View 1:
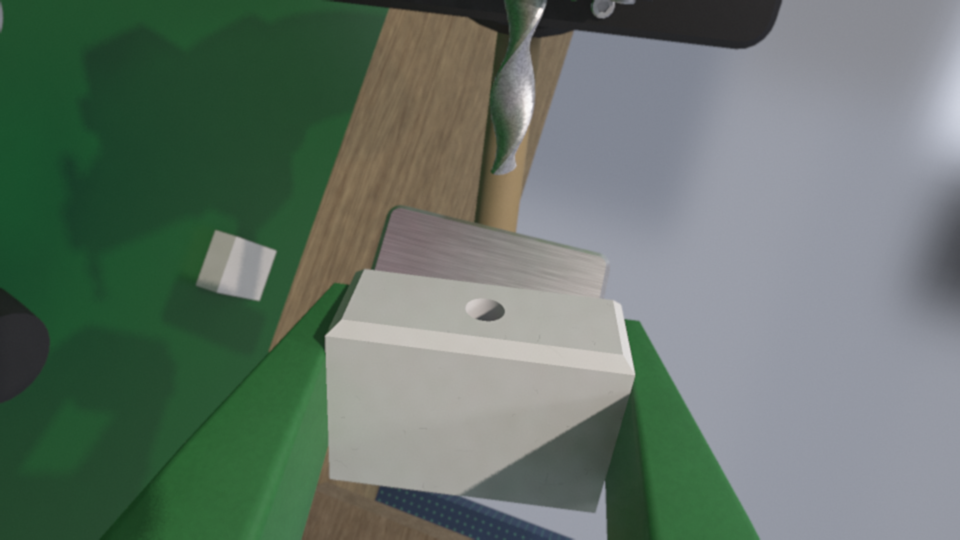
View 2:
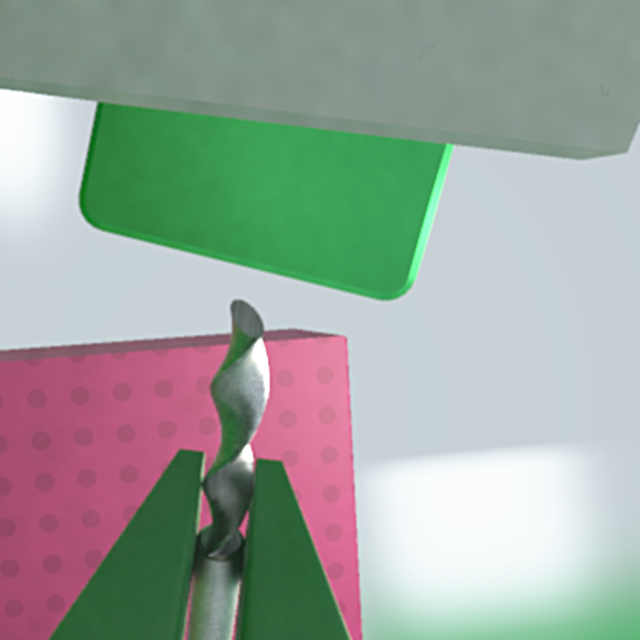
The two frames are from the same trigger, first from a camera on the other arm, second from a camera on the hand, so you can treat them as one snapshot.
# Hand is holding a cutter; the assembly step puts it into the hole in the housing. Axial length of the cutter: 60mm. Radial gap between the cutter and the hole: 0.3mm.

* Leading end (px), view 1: [503, 168]
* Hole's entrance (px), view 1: [485, 309]
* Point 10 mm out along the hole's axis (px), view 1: [492, 254]
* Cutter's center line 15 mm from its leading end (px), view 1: [517, 54]
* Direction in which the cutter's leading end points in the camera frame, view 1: [-0.10, 0.85, 0.51]
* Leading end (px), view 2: [247, 318]
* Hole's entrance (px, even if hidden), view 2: [274, 71]
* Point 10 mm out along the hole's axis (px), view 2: [260, 191]
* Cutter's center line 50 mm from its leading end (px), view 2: [211, 621]
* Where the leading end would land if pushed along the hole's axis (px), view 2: [277, 58]
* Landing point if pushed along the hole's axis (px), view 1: [484, 317]
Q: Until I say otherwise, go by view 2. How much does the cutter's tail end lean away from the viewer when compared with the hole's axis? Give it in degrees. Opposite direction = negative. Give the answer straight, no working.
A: 0.0
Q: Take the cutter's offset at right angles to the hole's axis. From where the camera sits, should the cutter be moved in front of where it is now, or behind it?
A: in front
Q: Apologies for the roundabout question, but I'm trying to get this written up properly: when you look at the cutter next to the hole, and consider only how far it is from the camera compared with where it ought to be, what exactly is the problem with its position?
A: It's too far from the camera
